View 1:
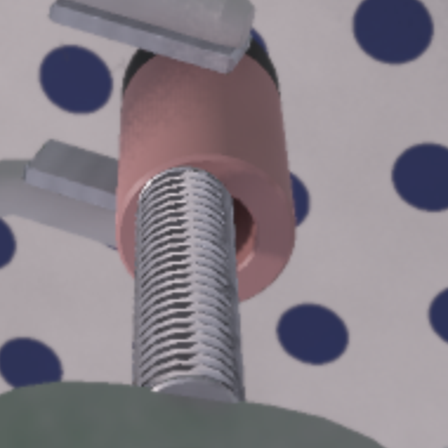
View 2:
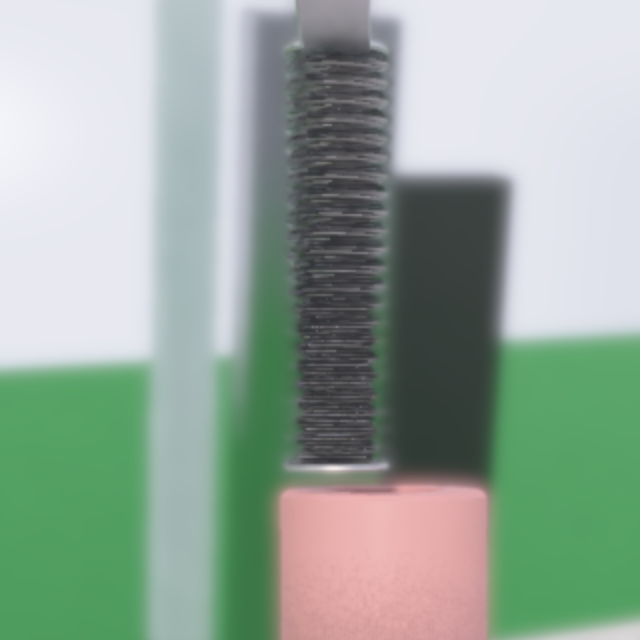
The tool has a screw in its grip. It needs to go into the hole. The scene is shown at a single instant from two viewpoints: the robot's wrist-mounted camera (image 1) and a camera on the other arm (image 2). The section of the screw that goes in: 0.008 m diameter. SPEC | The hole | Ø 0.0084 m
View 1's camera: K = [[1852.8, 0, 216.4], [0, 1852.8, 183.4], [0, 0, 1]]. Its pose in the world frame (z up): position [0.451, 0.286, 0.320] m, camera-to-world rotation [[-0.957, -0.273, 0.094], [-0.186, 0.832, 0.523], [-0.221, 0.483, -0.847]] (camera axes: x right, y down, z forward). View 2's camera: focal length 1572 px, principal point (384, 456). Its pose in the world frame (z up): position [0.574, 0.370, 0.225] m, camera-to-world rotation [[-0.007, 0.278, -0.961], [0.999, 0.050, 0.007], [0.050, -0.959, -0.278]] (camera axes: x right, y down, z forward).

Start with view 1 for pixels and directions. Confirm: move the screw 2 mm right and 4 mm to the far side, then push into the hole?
Yes. It's already straight, so go ahead.
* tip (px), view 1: (184, 206)
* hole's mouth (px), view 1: (206, 235)
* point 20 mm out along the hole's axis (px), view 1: (211, 375)
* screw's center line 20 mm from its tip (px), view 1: (187, 345)
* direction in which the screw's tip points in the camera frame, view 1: [-0.02, -0.49, 0.87]
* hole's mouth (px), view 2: (384, 489)
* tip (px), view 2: (336, 470)
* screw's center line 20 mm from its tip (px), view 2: (336, 186)
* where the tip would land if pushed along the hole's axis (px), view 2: (336, 491)
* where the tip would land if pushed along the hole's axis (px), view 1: (184, 197)
